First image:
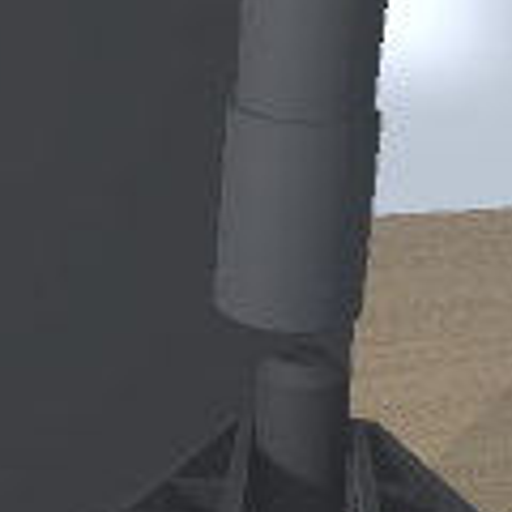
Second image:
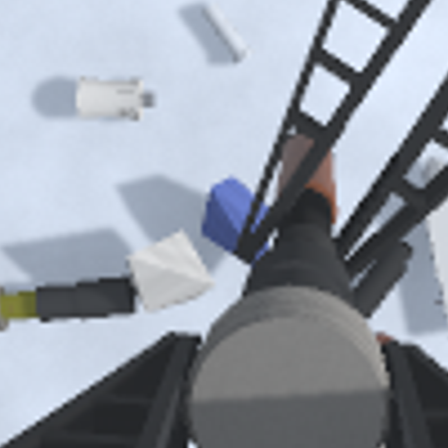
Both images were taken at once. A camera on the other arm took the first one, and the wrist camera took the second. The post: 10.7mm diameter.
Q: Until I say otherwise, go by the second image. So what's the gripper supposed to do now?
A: Swing the held cover's rear end 6° toward the bottom of the picture, pivoting on its leading end. Move the held cover 1 mm to the right and 5 mm toward the top of the picture. Then guide it straight on.
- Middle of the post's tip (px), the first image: (304, 355)
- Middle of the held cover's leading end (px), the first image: (288, 305)
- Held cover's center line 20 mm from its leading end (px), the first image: (302, 143)
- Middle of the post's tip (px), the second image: (303, 256)
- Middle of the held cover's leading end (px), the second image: (298, 291)
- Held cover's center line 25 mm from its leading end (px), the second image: (295, 319)
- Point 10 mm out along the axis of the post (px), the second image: (303, 270)
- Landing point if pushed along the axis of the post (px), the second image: (298, 284)
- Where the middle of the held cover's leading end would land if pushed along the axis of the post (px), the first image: (287, 342)
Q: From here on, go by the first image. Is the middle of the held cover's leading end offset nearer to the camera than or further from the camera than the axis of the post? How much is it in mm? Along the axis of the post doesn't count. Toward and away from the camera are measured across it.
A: 5 mm further
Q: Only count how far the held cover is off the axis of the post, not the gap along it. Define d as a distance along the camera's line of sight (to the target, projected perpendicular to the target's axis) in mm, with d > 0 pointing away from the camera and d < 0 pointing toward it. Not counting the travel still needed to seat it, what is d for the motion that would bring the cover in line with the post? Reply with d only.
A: -5
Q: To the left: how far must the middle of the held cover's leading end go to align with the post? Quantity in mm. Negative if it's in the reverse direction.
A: -2
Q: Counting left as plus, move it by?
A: -2 mm
